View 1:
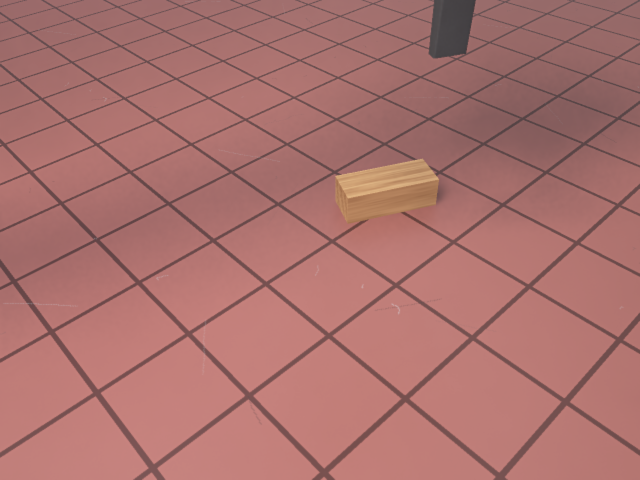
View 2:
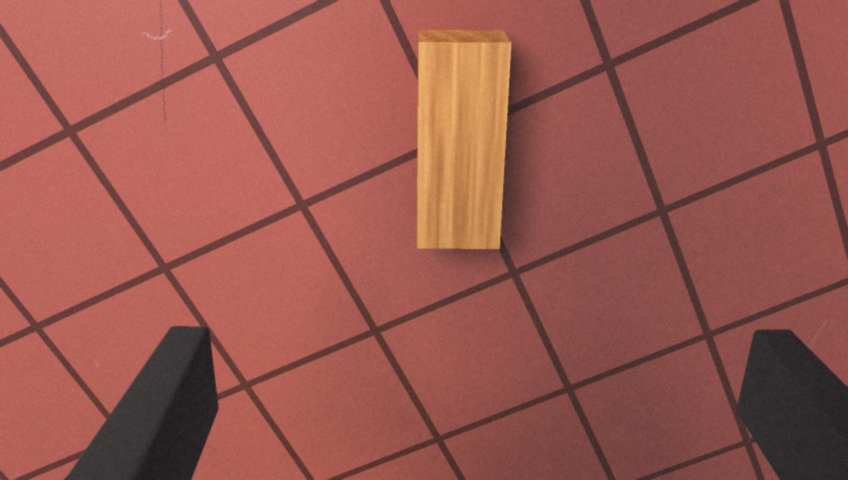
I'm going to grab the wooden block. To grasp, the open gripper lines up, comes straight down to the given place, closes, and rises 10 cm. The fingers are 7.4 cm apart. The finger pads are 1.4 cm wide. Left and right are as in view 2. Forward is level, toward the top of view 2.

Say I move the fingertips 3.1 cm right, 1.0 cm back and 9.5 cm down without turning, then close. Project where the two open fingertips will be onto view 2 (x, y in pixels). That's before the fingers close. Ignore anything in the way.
[427, 194] and [711, 197]

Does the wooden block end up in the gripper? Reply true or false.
false
